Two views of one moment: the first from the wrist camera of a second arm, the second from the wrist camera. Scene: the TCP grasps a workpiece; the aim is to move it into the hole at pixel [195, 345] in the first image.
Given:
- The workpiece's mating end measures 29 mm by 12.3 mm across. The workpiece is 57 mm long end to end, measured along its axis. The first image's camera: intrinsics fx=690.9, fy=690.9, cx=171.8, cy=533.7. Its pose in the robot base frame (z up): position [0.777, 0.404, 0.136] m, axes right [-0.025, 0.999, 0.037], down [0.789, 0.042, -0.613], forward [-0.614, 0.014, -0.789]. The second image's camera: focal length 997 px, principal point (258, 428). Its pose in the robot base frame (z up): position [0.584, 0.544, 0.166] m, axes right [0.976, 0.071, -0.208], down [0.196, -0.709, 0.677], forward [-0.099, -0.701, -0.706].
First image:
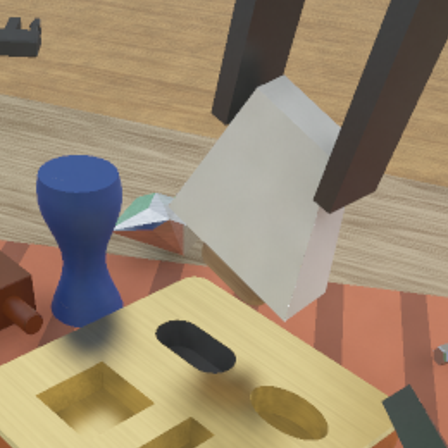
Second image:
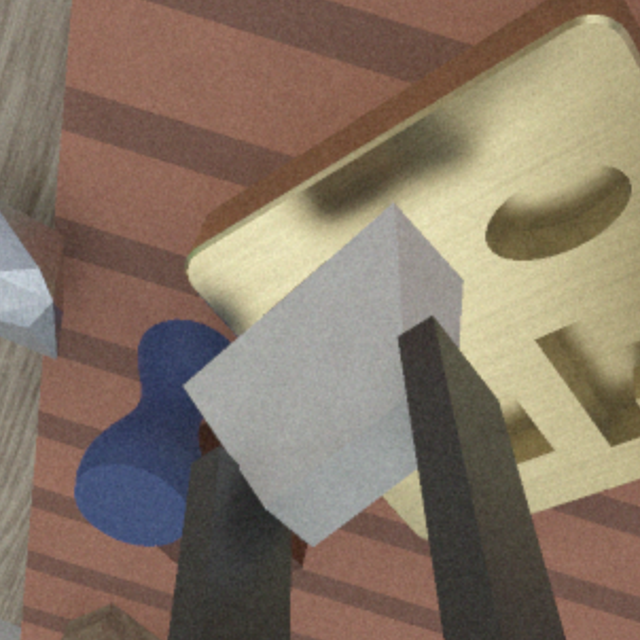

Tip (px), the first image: (235, 274)
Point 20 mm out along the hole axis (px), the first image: (199, 293)
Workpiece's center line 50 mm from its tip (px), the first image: (297, 140)
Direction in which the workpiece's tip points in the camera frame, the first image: [-0.24, 0.37, 0.90]
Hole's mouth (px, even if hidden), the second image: (373, 305)
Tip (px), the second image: (313, 308)
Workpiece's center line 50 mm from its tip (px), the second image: (351, 449)
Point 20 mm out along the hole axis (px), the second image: (361, 363)
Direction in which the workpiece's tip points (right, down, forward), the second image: [-0.07, -0.54, 0.84]
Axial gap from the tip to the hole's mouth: 20 mm
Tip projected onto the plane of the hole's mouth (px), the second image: (329, 250)
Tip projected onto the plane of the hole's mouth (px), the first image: (229, 327)
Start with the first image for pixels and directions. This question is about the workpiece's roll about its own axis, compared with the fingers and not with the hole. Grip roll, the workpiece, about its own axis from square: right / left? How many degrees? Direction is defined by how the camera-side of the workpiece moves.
Right, 5 degrees
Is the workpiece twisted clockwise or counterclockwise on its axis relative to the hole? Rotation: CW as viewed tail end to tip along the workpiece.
Counterclockwise
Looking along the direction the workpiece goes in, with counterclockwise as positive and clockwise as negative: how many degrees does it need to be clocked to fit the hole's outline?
-5°
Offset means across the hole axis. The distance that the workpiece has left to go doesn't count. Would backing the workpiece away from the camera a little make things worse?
Yes
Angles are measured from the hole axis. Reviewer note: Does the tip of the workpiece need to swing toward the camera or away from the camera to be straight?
The tip needs to swing 14° toward the camera.
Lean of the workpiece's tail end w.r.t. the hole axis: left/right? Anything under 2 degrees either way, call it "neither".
Right
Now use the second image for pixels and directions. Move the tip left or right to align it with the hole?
Right
